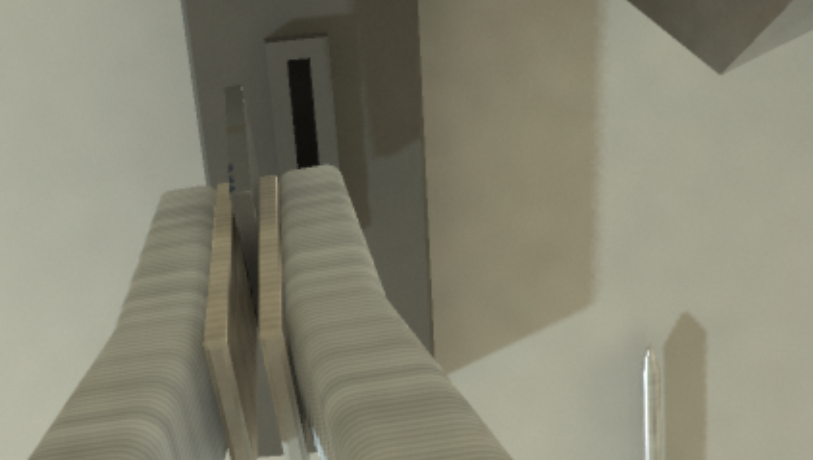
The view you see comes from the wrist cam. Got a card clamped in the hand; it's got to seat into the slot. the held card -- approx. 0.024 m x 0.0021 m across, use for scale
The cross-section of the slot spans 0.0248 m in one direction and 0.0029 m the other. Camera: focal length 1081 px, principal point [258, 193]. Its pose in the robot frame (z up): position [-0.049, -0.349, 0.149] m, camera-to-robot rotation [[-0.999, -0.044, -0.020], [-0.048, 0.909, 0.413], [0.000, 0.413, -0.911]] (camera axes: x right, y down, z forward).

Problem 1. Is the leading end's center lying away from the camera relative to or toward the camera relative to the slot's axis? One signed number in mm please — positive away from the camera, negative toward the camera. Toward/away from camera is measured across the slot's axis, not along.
0.3
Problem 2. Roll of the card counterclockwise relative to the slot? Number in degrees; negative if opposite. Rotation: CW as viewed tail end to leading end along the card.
4.2
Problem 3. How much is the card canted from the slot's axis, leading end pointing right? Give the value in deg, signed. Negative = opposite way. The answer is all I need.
-2.5
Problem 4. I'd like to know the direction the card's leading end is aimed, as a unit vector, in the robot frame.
[0.04, 0.01, -1.00]
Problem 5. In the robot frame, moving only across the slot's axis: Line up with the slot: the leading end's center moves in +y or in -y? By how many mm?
1.0 mm -y
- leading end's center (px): [251, 174]
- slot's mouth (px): [307, 149]
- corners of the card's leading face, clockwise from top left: [224, 87], [241, 83], [275, 256], [259, 259]
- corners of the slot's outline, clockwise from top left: [286, 60], [309, 58], [325, 233], [304, 235]
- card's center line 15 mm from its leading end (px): [256, 226]
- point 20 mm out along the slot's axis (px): [314, 215]
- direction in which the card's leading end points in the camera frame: [-0.04, -0.41, 0.91]
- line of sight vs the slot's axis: 22.3 degrees
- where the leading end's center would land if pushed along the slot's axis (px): [251, 154]
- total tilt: 2.5 degrees
